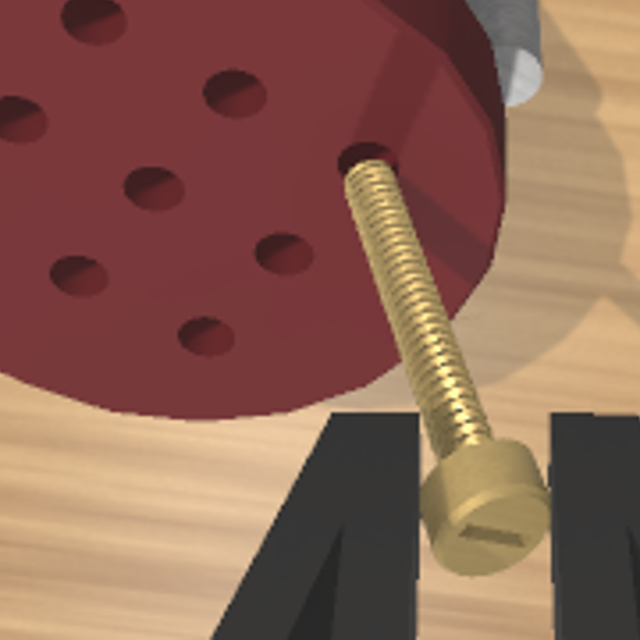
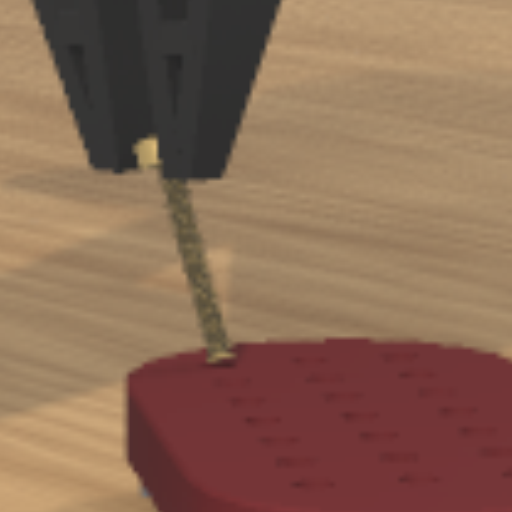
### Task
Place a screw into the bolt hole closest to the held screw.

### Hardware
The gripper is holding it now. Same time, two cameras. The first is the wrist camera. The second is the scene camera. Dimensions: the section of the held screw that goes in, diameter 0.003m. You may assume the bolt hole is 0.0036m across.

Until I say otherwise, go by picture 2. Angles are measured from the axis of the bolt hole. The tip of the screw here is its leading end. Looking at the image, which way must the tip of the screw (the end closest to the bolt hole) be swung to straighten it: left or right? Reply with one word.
left
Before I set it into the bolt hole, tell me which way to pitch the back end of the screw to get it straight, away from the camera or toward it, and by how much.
Toward the camera by 13°
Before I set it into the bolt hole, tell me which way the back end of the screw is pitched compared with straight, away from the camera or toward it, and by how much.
Away from the camera by 13°
